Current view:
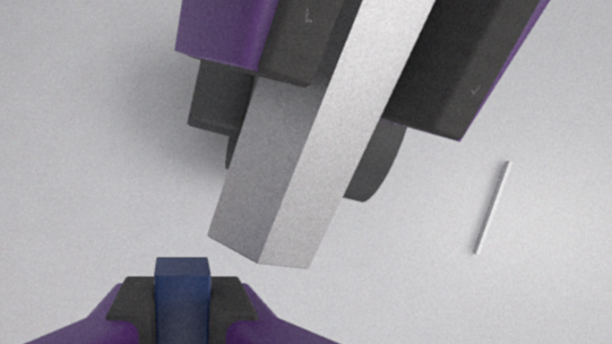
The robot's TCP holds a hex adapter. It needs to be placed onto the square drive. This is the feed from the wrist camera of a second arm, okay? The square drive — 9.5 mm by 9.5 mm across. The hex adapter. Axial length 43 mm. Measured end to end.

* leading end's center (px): [257, 243]
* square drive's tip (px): [182, 265]
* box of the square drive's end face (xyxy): [153, 256, 211, 275]
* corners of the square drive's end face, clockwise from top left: [156, 256], [207, 256], [211, 275], [153, 275]
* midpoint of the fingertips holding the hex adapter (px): [315, 95]
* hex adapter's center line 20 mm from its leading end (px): [304, 124]
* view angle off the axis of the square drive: 69.6 degrees
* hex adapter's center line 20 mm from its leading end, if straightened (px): [267, 118]
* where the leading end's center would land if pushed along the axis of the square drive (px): [255, 263]

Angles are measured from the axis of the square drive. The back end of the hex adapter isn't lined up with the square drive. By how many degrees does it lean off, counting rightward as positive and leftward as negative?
+16.0°

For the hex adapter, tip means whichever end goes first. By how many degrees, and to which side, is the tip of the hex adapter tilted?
16.0° to the left

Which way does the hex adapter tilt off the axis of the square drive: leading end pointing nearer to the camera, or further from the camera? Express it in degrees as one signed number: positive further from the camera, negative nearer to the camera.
2.3

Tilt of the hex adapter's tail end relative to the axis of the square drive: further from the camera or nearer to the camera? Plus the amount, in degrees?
2.3 degrees nearer

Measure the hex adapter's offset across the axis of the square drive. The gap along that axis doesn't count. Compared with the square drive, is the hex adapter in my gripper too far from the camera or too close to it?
It's too far from the camera.

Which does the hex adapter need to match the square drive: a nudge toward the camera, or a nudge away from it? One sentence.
It needs a nudge toward the camera.

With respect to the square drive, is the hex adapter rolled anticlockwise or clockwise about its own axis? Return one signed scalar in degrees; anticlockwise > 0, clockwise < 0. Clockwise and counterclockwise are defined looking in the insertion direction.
-9.9
